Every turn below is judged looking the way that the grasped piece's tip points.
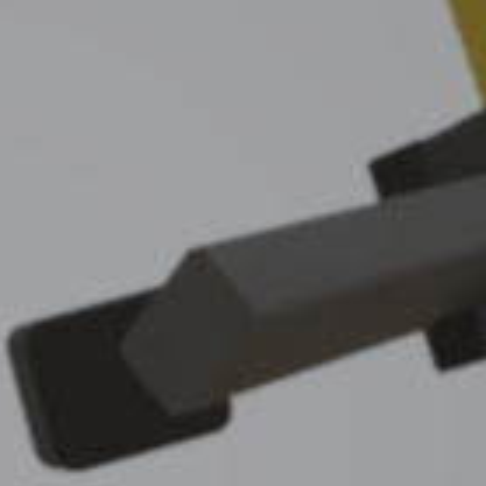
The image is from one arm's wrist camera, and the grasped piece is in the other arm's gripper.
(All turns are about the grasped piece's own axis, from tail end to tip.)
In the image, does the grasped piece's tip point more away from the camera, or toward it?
Toward
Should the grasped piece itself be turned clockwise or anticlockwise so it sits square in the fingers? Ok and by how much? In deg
Anticlockwise, 27°
